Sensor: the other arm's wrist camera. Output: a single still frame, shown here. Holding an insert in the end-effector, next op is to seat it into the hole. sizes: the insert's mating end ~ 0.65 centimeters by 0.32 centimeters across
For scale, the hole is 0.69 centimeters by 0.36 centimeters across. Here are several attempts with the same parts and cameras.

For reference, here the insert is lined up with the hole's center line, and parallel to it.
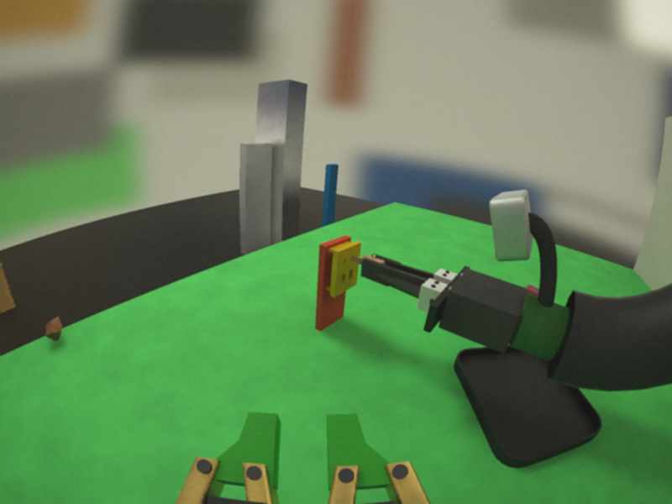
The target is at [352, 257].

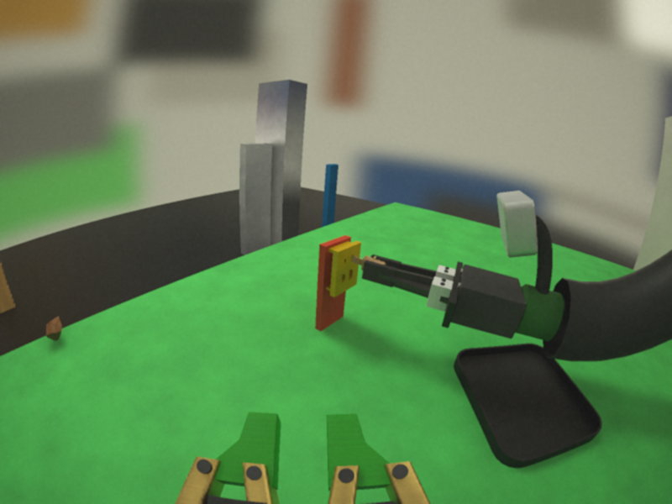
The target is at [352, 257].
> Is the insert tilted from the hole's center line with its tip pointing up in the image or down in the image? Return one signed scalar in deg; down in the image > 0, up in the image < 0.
-2

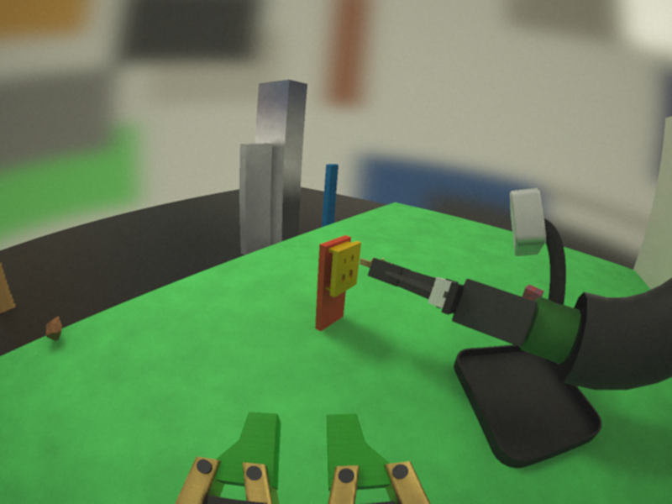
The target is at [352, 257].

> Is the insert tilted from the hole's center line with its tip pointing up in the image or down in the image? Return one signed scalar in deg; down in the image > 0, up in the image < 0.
0

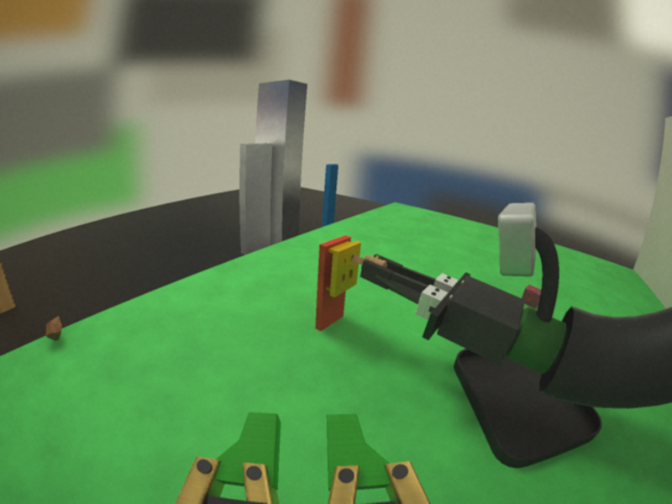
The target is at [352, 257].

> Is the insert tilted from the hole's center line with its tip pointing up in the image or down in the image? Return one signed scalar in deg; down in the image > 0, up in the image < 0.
0

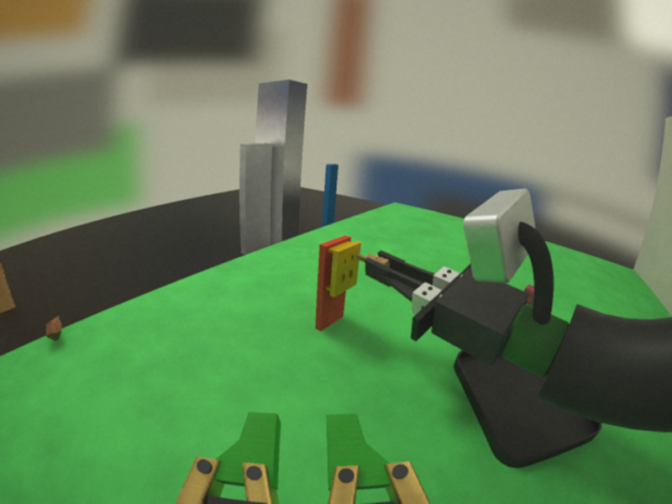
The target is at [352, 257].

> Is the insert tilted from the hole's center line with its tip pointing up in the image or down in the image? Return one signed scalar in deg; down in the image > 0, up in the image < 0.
0
